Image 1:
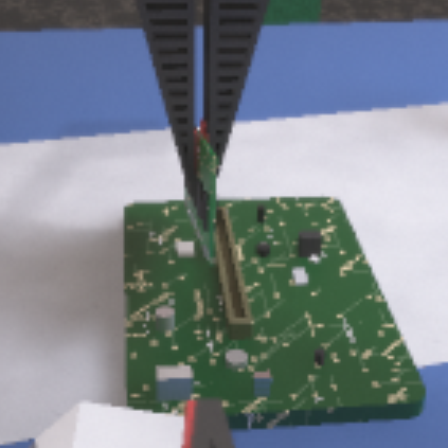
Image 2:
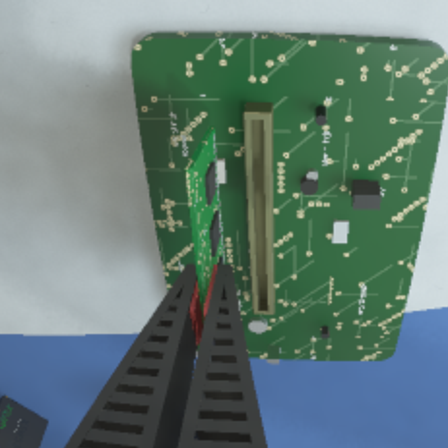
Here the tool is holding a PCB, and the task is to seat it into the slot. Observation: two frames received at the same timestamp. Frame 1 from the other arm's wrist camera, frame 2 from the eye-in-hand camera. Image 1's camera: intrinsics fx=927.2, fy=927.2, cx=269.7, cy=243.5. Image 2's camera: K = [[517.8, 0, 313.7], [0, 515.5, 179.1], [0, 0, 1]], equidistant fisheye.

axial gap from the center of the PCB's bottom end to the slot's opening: 10 mm
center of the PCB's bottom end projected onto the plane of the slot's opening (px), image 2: (225, 226)
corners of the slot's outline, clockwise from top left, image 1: (213, 208), (222, 207), (245, 317), (234, 318)

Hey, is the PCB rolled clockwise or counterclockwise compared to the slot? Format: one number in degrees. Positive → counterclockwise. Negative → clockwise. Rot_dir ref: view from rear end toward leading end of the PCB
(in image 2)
2

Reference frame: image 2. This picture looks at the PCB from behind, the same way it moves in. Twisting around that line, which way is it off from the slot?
Counterclockwise.
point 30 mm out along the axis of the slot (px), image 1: (229, 182)
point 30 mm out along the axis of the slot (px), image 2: (251, 298)
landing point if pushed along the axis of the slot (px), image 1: (197, 257)
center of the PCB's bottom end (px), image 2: (221, 247)
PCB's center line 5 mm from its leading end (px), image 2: (219, 255)
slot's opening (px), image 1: (227, 257)

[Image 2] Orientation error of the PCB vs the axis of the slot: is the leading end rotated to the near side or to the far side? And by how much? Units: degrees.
far side, 13°
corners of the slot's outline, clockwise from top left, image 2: (250, 119), (264, 119), (268, 311), (258, 311)
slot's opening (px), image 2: (260, 229)
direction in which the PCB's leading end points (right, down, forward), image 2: [-0.05, -0.35, 0.94]
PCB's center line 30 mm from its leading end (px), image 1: (199, 148)
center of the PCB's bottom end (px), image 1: (197, 232)

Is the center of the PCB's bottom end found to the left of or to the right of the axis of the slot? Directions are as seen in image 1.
left

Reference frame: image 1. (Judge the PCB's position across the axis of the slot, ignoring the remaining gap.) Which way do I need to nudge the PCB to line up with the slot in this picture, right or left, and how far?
Right, 11 mm
